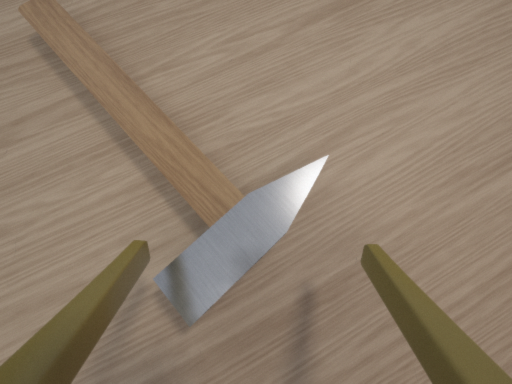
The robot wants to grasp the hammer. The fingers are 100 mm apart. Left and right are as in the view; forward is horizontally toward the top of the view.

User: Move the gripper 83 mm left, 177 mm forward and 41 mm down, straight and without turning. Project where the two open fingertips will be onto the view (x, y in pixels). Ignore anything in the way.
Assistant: [99, 40] and [216, 42]

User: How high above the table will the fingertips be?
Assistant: 12 mm

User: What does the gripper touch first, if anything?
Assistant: The hammer

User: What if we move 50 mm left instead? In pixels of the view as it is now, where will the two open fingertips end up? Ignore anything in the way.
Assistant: [41, 249] and [255, 253]

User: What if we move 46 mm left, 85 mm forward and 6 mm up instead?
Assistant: [80, 91] and [262, 93]

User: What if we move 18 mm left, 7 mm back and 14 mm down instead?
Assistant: [123, 266] and [317, 269]

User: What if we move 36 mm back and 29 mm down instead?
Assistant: [162, 322] and [348, 325]

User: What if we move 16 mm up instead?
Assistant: [132, 247] and [378, 251]

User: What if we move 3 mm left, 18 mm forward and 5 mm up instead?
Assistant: [142, 209] and [354, 212]
